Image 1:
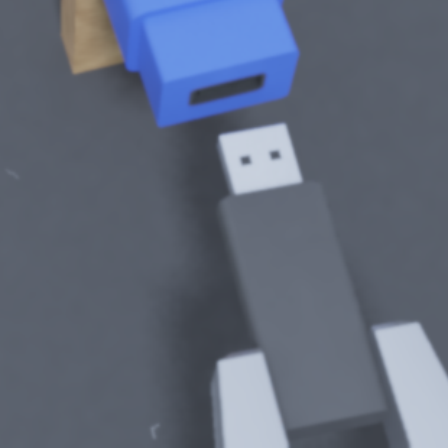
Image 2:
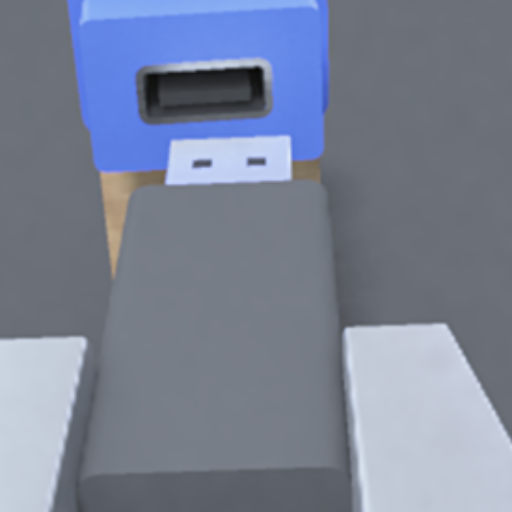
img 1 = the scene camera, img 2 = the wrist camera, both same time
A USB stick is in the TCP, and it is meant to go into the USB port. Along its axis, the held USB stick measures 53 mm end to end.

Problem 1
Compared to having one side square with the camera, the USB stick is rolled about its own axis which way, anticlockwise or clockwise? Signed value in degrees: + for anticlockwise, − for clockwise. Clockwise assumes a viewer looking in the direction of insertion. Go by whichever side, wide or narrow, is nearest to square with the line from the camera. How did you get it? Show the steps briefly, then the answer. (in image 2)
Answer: Across its tip, its midline runs from (172, 159) to (290, 154)
Square to the camera, that would run from (172, 154) to (290, 160)
So it's rolled about 6° anticlockwise
Answer: +6
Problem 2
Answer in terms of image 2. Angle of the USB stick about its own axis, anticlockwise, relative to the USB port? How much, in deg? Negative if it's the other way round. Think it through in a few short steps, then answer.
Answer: Across its tip, its midline runs from (172, 159) to (290, 154)
Matched to the USB port, that would run from (172, 159) to (290, 155)
So it's rolled about 0°
Answer: 0
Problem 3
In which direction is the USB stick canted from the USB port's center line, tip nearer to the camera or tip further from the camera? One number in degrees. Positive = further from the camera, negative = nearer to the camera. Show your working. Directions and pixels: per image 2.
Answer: If it were straight, the USB stick would be seen about 26° from end-on
It's seen about 26° from end-on
Its rear end leans 26 - 26 = 0°
Answer: 0
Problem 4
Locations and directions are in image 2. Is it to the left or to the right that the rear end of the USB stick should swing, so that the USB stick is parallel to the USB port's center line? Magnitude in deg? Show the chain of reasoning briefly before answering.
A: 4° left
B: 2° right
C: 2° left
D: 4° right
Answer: Tip at (231, 157)
50 mm back along its center line: (216, 478)
If it were straight, that would be at (263, 468)
The difference has a component of 47.6 px to the left
At about 14.38 px/mm, that's 47.6 / 14.38 = 3.3 mm
Its rear end leans asin(3.3 / 50) = 4° that way, so its tip points to the right
Answer: D
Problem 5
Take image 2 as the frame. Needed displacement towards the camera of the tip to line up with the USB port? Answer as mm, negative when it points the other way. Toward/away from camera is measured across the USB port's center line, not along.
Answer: +4.1
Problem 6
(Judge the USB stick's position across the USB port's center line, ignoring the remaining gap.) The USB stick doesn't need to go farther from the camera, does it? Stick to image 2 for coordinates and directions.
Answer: No, it doesn't.
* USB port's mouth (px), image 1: (227, 89)
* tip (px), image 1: (250, 134)
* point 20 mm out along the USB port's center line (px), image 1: (263, 189)
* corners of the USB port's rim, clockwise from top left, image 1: (193, 90), (262, 74), (259, 88), (191, 104)
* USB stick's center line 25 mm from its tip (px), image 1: (288, 264)
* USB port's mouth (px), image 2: (204, 92)
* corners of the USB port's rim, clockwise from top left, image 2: (142, 72), (264, 64), (266, 111), (146, 118)
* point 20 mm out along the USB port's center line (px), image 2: (210, 176)
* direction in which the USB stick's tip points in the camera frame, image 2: [0.00, -0.54, 0.84]
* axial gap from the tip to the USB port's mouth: 7.7 mm
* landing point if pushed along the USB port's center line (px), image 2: (228, 126)
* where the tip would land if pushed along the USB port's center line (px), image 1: (237, 97)
